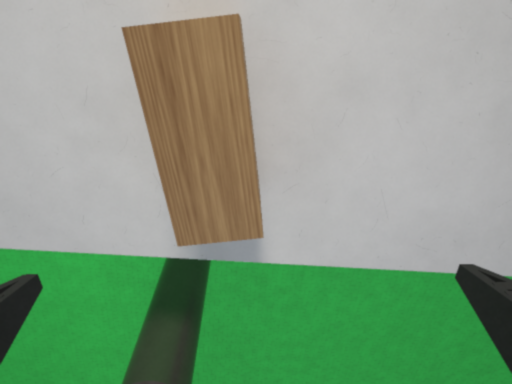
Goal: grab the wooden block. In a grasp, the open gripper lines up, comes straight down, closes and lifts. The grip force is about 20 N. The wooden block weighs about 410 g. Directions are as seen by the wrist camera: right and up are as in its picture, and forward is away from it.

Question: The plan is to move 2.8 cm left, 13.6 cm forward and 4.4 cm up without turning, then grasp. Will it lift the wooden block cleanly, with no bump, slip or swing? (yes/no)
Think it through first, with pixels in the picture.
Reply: Open fingertips: (132, 159) and (290, 157)
Their height above the table: 6.5 cm
Way in: clear.
The fingers overlap it by 1.6 cm from their tips.
Width at the pads: 6.2 cm
Once gripped, the pads press on it about 5° from head-on.
Weight: about 410 g
Center of mass: (210, 130), 1.3 cm horizontally from the middle of where it's gripped
The pads can hold that.
Answer: yes

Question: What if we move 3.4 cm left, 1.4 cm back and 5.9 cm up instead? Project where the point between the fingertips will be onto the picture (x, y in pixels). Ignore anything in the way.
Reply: (91, 16)
